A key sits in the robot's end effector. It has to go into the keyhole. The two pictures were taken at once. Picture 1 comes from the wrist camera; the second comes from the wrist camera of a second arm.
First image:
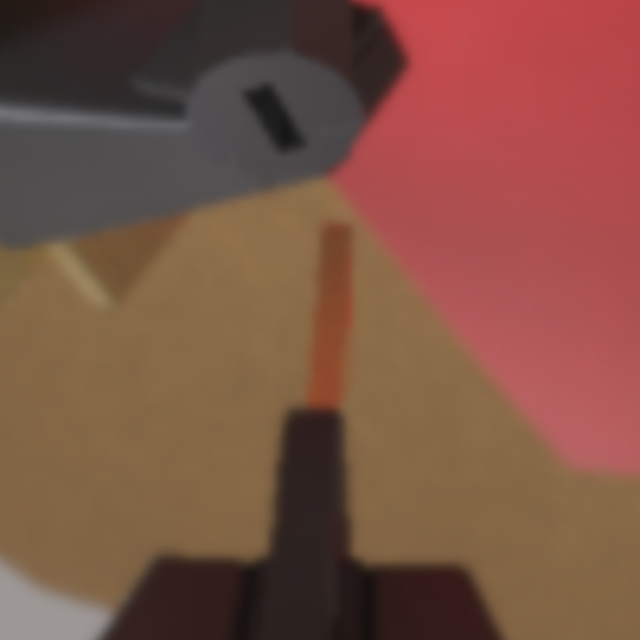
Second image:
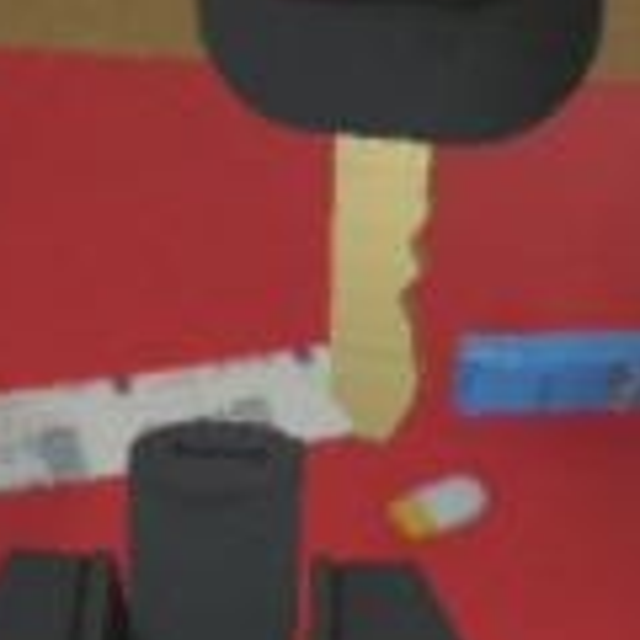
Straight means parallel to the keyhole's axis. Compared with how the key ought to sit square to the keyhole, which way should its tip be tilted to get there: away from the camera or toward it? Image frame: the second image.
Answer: Toward it
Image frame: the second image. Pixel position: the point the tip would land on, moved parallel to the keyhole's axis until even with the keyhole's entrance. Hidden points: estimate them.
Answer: (376, 455)
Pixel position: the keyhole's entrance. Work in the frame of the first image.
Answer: (275, 118)
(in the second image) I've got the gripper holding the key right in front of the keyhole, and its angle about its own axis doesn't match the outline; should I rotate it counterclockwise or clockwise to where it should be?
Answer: Rotate it 20° counterclockwise.
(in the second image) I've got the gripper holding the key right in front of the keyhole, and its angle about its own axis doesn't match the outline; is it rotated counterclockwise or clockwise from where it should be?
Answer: It's rotated 20° clockwise from where it should be.
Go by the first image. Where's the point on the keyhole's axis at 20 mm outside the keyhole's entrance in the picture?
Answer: (265, 342)
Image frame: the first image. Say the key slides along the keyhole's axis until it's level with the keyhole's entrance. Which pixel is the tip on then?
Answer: (339, 213)
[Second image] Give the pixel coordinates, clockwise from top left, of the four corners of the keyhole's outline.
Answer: (171, 443), (267, 448), (265, 461), (167, 455)
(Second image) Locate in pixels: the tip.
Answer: (377, 432)
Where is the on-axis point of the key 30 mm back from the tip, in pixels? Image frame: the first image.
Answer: (315, 590)
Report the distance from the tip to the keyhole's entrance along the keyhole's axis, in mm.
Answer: 1.8 mm
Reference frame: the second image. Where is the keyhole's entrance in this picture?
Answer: (217, 452)
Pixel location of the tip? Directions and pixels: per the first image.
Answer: (339, 231)
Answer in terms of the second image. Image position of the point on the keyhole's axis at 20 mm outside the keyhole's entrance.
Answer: (222, 171)
